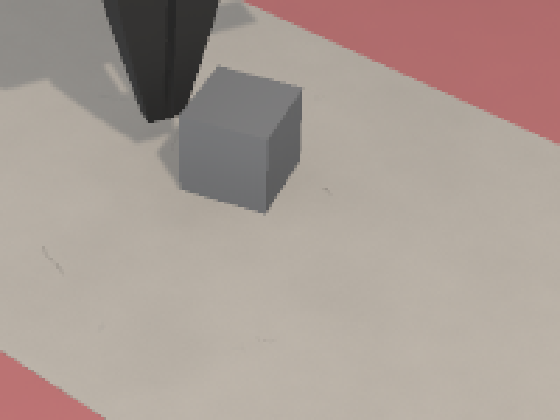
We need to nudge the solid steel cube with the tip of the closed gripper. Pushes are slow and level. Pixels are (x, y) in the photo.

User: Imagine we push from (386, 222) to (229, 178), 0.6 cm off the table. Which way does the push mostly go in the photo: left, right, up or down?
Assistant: left

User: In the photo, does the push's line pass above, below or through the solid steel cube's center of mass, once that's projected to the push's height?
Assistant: Below it

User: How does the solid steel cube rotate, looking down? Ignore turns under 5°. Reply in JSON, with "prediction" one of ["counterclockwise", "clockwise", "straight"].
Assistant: {"prediction": "clockwise"}
